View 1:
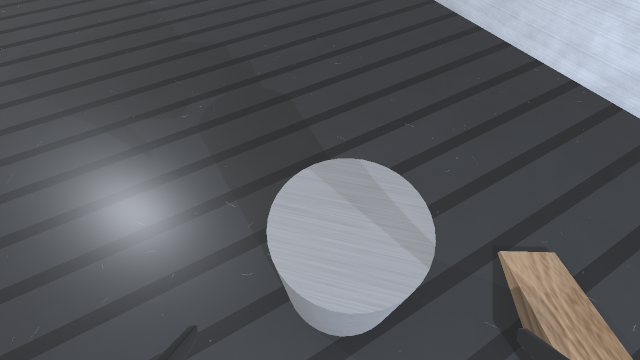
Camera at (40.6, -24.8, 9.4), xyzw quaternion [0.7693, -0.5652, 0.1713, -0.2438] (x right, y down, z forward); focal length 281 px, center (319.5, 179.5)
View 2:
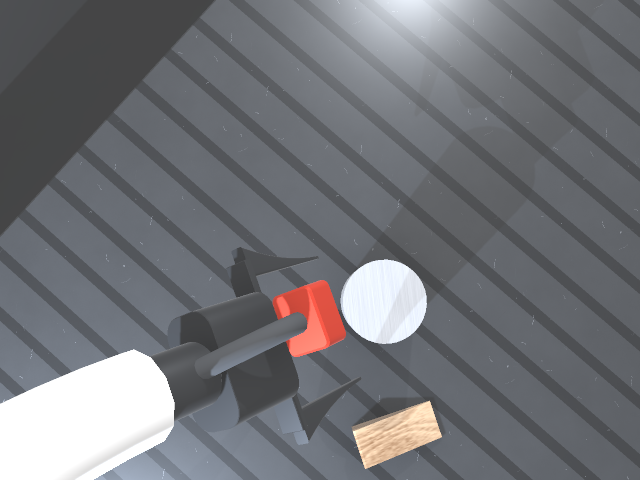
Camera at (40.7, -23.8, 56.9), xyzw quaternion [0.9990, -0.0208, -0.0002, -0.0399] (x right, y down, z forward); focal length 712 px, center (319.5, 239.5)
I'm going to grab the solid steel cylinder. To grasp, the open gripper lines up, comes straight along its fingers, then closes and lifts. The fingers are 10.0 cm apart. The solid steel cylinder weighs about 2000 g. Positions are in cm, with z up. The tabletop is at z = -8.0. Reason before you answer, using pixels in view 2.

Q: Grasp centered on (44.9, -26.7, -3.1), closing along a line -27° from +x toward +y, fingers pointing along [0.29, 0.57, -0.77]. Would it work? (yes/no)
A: Open fingertips: (319, 304) and (428, 355)
Their height above the table: 4.9 cm
Way in: clear.
The fingers overlap it by 1.7 cm from their tips.
They meet a corner or a slope.
That's too steep for friction to hold.
Answer: no
